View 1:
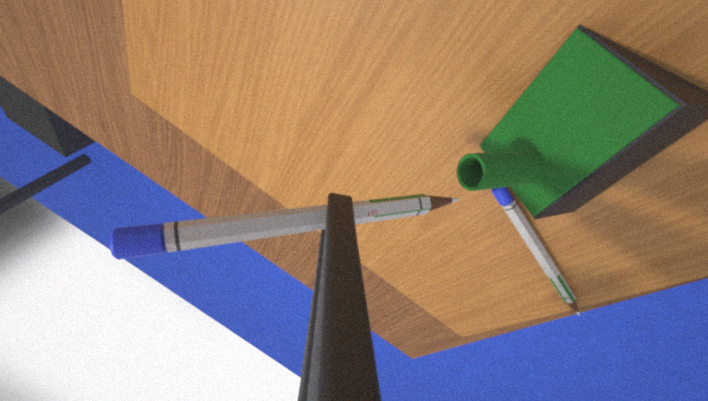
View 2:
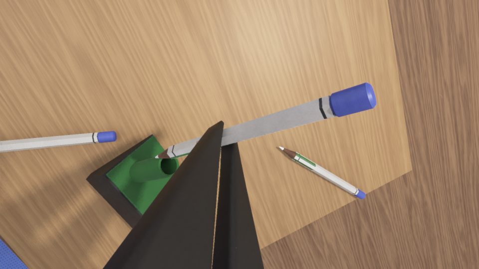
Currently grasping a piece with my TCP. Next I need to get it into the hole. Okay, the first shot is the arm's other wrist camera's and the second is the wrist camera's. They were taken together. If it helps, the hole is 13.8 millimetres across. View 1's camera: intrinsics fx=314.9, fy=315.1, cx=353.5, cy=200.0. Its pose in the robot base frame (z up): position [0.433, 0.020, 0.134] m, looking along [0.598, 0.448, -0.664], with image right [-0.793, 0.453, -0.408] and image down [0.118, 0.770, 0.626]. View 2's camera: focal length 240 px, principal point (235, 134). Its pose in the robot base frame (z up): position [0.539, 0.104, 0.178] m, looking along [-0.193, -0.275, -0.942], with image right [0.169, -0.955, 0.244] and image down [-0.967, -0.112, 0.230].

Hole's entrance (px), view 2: (169, 165)
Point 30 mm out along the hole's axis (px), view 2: (196, 158)
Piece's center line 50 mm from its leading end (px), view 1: (366, 211)
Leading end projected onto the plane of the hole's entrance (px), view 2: (153, 158)
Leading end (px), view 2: (155, 157)
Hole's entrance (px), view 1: (469, 172)
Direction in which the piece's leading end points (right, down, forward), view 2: [-0.75, 0.22, 0.62]
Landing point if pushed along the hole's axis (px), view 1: (462, 198)
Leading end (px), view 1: (458, 199)
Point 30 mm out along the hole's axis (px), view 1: (417, 176)
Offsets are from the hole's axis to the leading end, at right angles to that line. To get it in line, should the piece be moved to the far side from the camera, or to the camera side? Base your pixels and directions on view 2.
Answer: To the far side from the camera, 11.1 mm.
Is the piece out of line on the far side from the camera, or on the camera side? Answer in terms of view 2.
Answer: On the camera side, 11.1 mm.
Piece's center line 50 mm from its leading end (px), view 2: (205, 143)
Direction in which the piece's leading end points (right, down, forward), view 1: [0.89, -0.10, 0.44]
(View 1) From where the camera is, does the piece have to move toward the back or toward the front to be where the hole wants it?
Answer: front
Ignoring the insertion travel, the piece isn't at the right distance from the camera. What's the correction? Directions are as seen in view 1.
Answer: Bring it closer to the camera.
